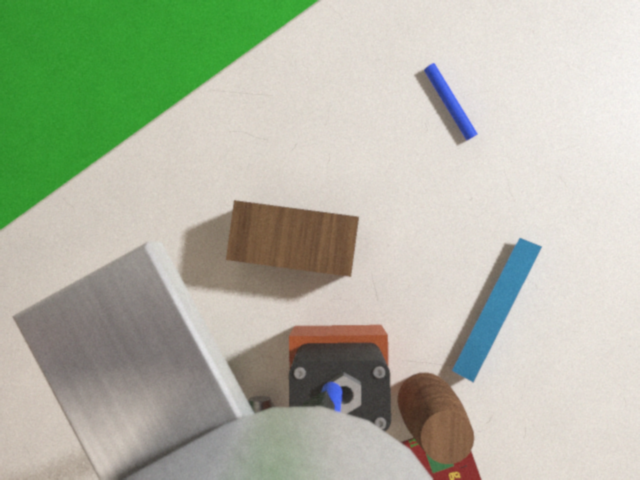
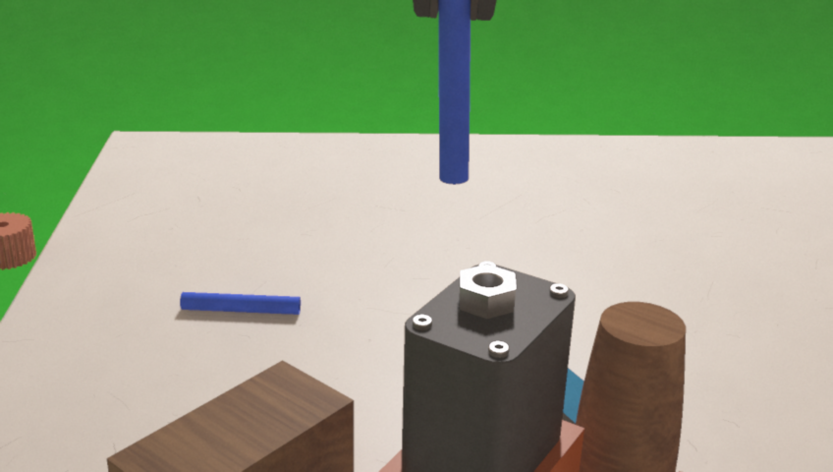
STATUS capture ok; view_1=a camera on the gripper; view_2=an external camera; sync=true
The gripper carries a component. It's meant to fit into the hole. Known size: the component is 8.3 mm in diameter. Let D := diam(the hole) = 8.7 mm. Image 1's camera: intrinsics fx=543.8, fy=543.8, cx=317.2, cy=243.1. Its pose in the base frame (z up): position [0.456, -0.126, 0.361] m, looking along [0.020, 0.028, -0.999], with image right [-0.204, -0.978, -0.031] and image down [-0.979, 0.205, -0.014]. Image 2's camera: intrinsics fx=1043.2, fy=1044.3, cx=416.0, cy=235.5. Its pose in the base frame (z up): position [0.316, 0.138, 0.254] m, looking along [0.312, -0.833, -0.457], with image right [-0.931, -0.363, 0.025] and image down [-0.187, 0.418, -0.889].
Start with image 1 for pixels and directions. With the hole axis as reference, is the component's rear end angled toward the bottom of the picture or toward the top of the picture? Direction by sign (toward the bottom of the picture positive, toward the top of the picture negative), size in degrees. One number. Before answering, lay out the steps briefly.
Tip at [331, 392]
10 mm back along its center line: [330, 398]
If it were straight, that would be at [331, 398]
The difference has a component of 0.7 px toward the top of the picture
At about 2.55 px/mm, that's 0.7 / 2.55 = 0.3 mm
Its rear end leans asin(0.3 / 10) = 2° that way, so its tip points toward the bottom of the picture
Answer: -2
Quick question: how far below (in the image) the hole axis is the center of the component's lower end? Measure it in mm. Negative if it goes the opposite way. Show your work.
Tip at [331, 392], hole at [344, 395]
Gap along the axis ≈ 31.7 mm
Pushed straight in, it lands at [332, 374]
Its miss has a component of 20.5 px toward the top of the picture
Scale that way ≈ 2.14 px/mm
Offset = 20.5 / 2.14 = 9.6 mm
Answer: -9.6
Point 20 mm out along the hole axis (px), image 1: [344, 407]
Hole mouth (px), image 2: [487, 279]
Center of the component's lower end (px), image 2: [454, 178]
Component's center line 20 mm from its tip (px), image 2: [454, 110]
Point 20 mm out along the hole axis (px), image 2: [491, 218]
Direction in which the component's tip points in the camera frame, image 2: [0.01, 0.89, 0.46]
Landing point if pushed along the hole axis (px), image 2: [449, 278]
